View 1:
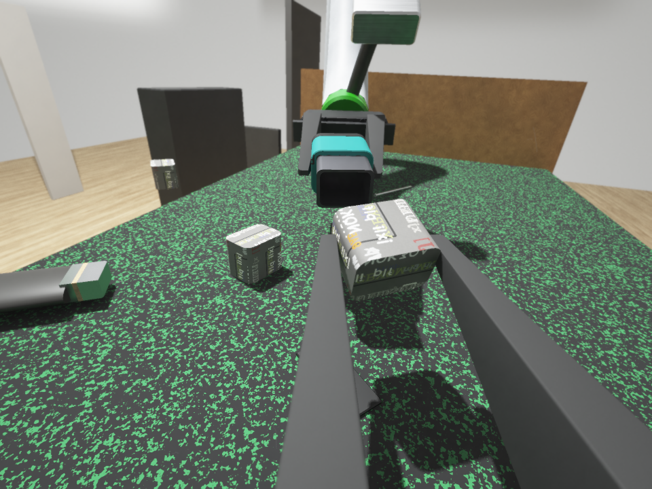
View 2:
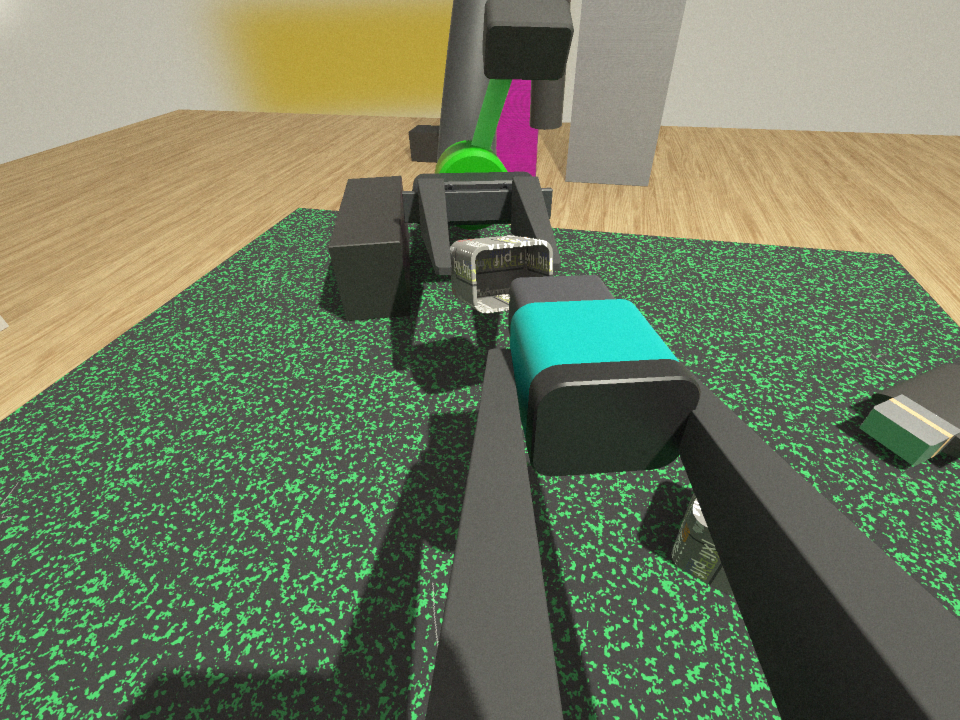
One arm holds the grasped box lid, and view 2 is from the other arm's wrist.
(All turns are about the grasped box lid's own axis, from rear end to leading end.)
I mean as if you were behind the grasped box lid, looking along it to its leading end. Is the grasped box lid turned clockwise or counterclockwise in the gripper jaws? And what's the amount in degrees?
clockwise, 2 deg

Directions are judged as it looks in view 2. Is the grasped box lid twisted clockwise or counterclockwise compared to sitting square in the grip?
counterclockwise

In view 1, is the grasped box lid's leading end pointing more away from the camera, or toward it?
away

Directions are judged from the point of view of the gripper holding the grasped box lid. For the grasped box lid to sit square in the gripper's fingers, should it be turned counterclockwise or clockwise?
counterclockwise

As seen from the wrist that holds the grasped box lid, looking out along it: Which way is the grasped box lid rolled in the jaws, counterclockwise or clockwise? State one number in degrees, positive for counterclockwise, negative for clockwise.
-2
